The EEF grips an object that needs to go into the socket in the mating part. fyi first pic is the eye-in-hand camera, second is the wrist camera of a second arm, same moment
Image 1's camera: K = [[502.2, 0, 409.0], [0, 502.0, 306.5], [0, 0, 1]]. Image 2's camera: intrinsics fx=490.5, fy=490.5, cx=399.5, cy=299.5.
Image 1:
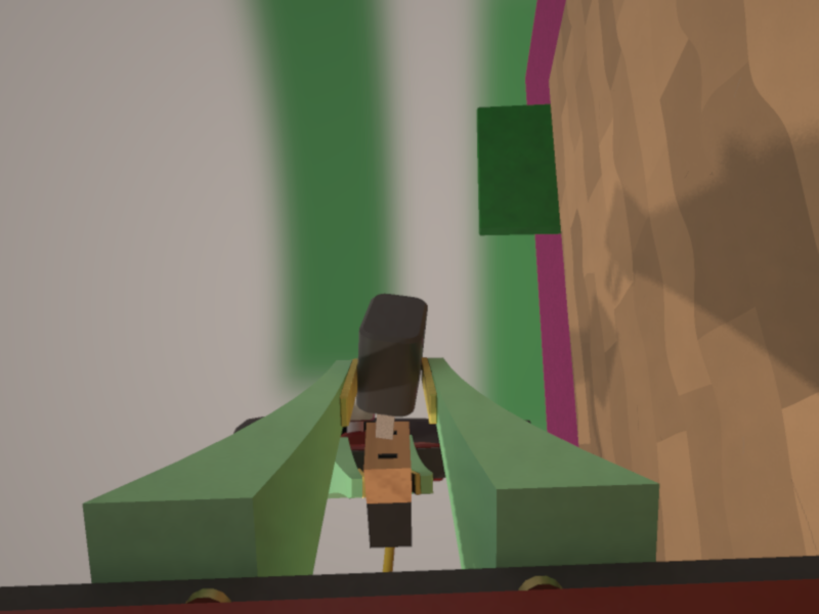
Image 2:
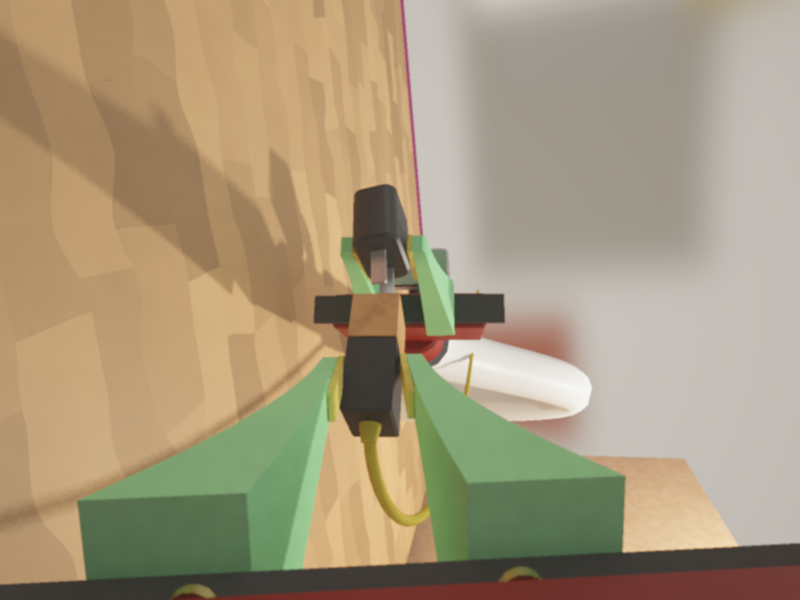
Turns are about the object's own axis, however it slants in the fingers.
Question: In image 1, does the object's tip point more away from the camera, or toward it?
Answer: away

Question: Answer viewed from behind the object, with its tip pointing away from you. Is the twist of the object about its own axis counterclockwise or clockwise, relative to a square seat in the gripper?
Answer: clockwise

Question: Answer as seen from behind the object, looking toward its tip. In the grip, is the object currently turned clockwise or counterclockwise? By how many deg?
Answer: 9 degrees clockwise

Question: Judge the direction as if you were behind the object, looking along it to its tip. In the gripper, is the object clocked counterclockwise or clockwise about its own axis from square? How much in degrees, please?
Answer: 9 degrees clockwise

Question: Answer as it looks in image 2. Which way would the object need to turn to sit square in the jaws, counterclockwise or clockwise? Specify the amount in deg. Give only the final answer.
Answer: 9 degrees clockwise
